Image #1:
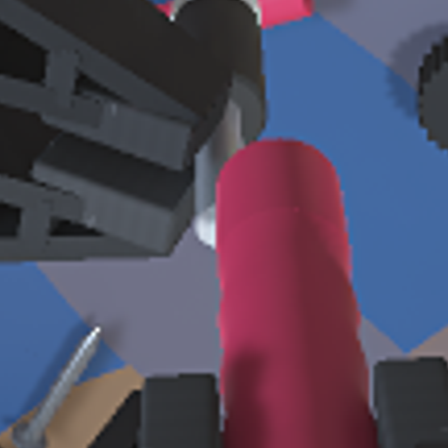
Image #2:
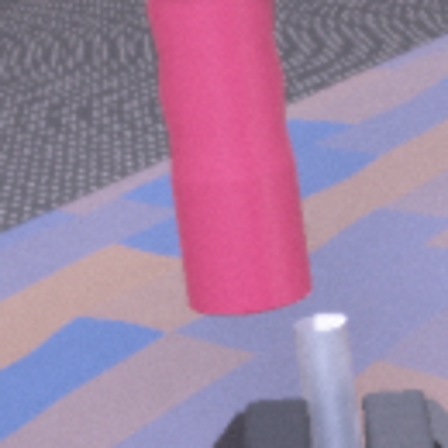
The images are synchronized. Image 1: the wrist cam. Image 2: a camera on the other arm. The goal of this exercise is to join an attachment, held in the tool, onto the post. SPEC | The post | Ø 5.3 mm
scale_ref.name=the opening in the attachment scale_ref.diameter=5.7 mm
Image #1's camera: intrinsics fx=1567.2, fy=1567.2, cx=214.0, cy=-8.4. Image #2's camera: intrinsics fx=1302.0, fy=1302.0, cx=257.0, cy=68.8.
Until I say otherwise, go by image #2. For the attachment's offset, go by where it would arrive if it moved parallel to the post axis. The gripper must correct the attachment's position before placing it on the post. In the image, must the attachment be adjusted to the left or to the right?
To the right
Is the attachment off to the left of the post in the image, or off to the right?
It's off to the left.
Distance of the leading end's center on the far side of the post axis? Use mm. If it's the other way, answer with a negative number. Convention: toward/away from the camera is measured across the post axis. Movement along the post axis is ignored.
+4.9
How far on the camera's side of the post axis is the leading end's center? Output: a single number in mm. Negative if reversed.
-4.9
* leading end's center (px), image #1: (277, 190)
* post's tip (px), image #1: (221, 226)
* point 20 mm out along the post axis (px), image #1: (223, 343)
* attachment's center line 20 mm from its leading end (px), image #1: (287, 306)
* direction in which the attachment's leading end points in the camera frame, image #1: [-0.01, -0.42, 0.91]
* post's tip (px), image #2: (319, 322)
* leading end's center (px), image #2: (250, 297)
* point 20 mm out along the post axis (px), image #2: (292, 123)
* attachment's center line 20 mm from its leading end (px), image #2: (224, 105)
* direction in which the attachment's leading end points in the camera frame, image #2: [0.13, 0.99, 0.09]
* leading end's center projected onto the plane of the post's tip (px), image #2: (253, 317)
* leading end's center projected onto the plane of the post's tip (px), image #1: (276, 179)
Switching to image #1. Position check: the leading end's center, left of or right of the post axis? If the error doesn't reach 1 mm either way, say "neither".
right
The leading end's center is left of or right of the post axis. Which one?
right
